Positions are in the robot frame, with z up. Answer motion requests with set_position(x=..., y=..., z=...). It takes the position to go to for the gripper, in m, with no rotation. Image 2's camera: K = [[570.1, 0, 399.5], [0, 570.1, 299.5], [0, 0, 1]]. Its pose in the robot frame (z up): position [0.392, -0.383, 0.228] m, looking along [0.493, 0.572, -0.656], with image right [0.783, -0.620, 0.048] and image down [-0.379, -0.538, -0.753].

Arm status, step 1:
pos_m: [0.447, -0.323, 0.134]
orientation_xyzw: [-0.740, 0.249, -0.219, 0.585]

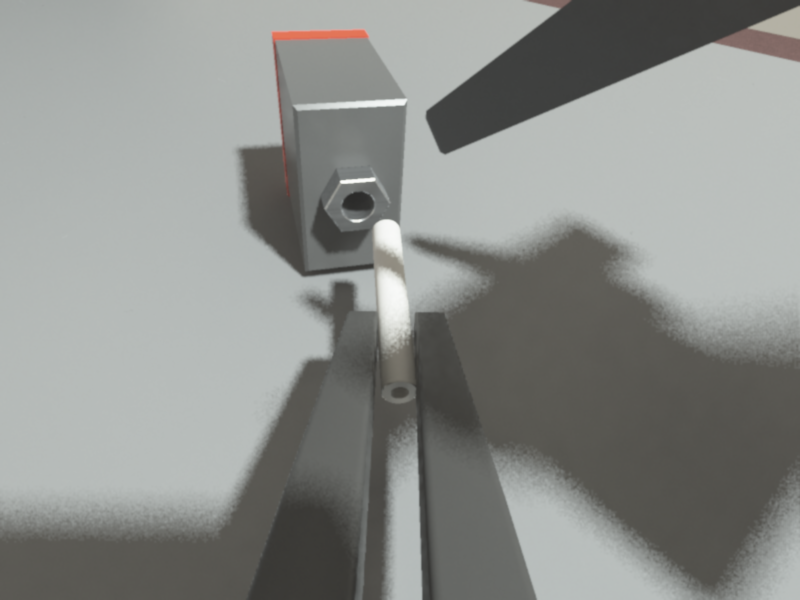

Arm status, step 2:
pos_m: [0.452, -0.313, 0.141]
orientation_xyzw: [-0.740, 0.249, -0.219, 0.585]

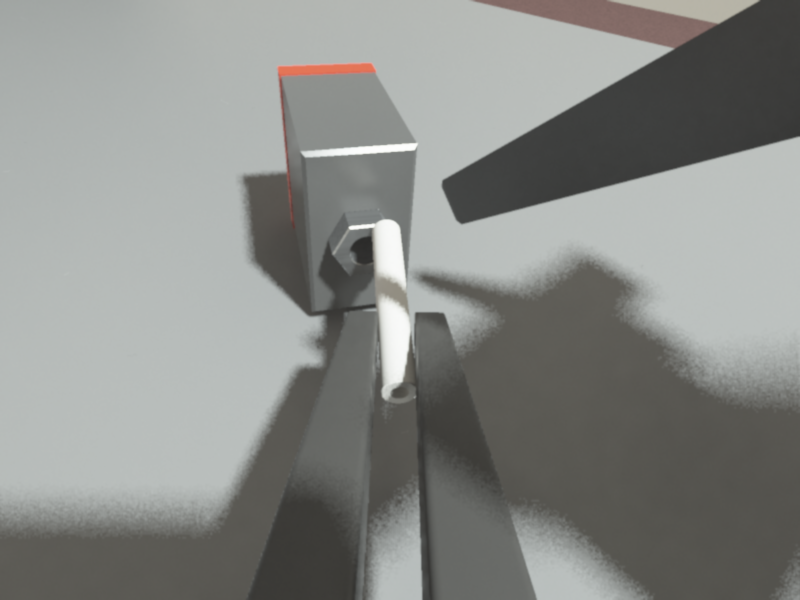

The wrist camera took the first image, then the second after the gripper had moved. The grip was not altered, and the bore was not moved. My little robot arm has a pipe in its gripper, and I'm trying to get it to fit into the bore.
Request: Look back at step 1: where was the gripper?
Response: [0.447, -0.323, 0.134]
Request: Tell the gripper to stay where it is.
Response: set_position(x=0.452, y=-0.313, z=0.141)
